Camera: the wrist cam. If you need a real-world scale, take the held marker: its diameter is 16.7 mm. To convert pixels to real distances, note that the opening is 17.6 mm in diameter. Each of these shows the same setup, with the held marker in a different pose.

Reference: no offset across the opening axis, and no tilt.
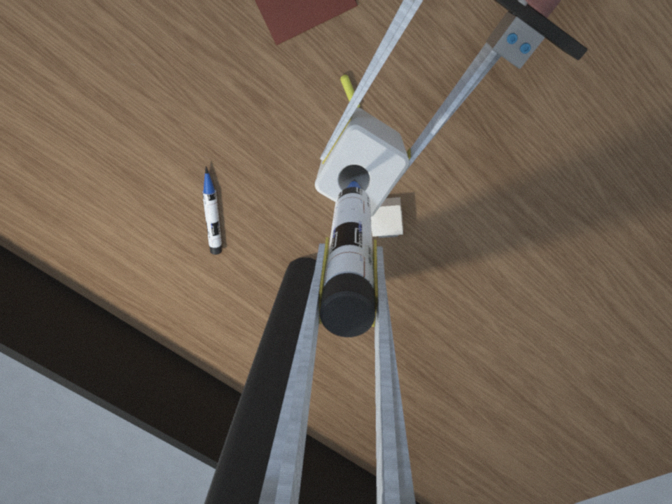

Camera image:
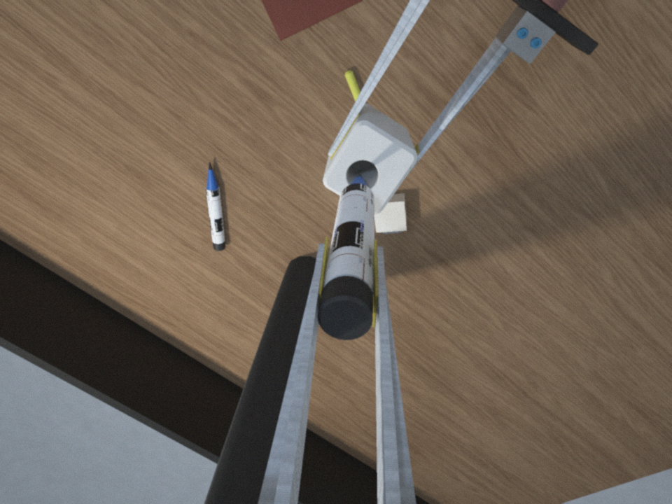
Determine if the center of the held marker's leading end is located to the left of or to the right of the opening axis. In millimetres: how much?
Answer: 1.6 mm left
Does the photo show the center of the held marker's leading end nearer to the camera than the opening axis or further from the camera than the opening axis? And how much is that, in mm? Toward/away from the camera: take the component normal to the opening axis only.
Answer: 0.8 mm nearer
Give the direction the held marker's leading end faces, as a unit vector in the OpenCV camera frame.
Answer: [0.08, -0.48, 0.87]

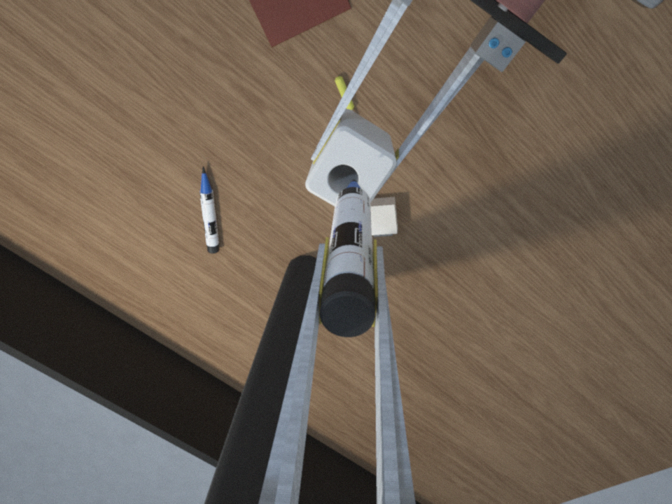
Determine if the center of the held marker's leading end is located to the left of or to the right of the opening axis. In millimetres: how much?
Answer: 6.1 mm right
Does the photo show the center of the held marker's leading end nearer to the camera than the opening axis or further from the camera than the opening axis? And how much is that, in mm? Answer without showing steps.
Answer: 2.6 mm nearer
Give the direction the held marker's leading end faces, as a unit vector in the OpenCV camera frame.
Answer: [0.05, -0.45, 0.89]

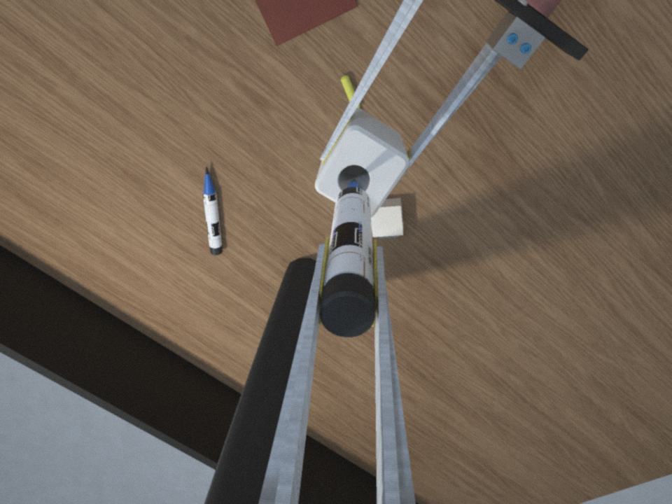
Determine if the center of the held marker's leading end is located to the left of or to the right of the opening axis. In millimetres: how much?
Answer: 0.0 mm
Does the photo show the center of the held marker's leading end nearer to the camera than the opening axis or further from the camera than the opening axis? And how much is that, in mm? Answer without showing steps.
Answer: 0.1 mm nearer
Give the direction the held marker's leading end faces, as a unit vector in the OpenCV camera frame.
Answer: [0.05, -0.45, 0.89]
